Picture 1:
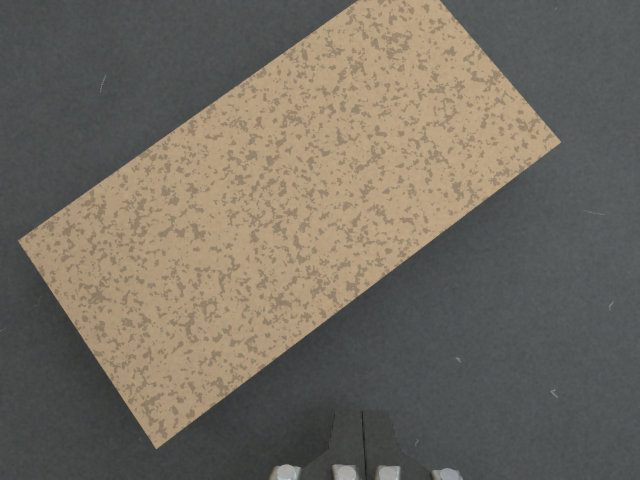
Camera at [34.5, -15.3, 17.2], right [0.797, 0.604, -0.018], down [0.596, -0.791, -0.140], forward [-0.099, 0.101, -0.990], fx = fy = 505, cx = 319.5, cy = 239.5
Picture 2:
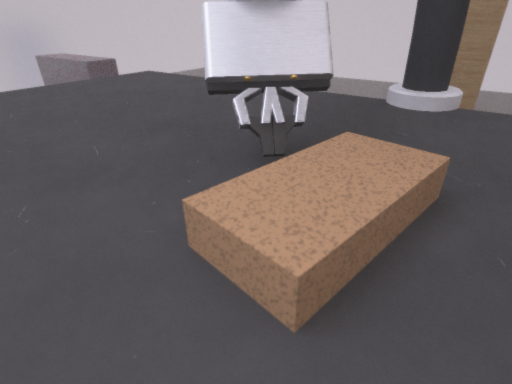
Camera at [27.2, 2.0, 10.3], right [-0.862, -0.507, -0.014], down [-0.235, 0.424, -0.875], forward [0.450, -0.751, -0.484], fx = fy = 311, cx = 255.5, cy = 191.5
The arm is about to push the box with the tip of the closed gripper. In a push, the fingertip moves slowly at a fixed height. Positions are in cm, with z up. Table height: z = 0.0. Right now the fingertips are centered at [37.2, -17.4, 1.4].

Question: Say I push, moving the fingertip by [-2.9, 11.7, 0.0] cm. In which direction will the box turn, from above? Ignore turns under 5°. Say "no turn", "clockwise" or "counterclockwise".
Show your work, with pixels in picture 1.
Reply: The push goes from [361, 422] to [500, 71].
In picture 1, it goes mostly up.
The center of mass is at [294, 201].
The push's line passes right of the center of mass.
Pushing up, right of the center of mass, turns it counterclockwise.
Answer: counterclockwise
